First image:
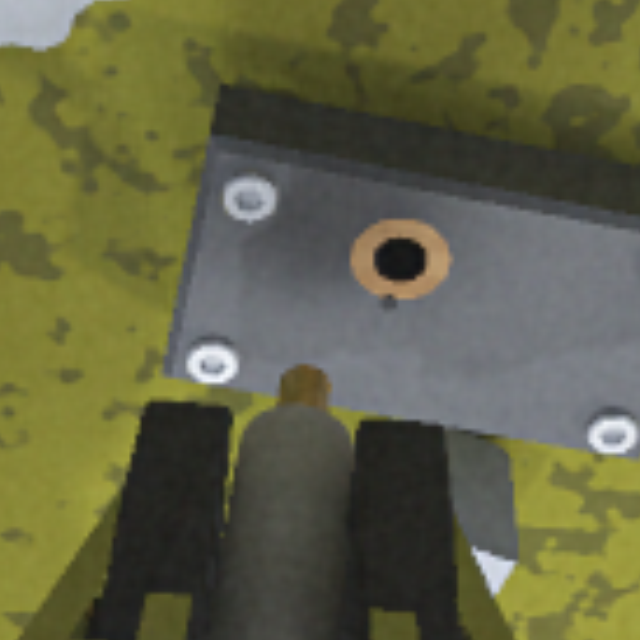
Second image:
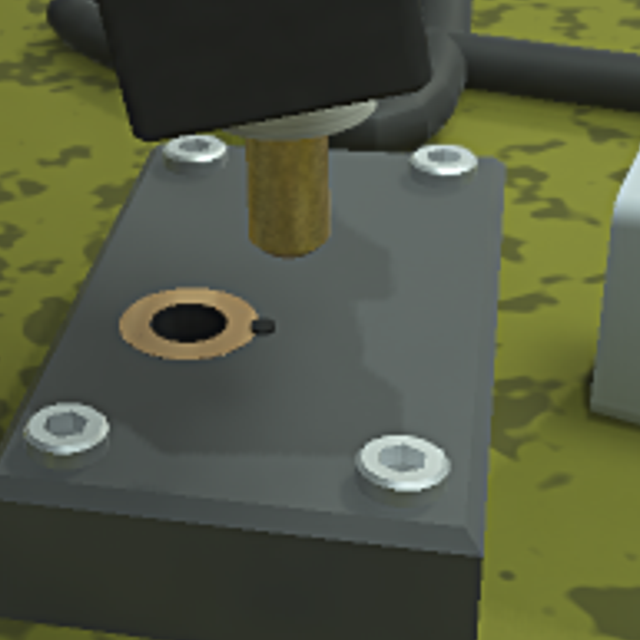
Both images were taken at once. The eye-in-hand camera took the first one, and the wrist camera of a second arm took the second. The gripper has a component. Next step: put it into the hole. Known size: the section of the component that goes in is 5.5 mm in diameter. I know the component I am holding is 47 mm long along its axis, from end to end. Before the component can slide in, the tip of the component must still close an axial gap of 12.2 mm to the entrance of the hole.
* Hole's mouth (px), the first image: (400, 259)
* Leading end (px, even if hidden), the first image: (305, 380)
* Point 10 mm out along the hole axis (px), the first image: (400, 315)
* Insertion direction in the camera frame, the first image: [0.00, -0.47, 0.88]
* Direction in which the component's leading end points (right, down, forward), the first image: [0.03, -0.45, 0.89]
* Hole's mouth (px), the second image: (188, 323)
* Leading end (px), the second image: (289, 244)
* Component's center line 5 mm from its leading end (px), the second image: (287, 181)
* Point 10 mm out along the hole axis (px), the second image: (184, 211)
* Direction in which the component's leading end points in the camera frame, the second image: [0.11, 0.85, 0.51]
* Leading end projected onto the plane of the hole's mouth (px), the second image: (288, 389)
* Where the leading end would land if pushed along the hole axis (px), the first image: (311, 310)
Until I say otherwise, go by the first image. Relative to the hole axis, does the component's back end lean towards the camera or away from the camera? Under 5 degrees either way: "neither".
neither
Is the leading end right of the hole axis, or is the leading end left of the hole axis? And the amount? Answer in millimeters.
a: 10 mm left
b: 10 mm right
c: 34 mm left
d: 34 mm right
a
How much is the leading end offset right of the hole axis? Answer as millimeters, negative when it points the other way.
-10
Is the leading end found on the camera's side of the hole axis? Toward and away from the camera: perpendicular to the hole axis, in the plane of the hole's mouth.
No
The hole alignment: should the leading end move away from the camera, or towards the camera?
Towards
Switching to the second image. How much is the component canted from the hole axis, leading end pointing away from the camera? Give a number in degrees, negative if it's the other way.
2
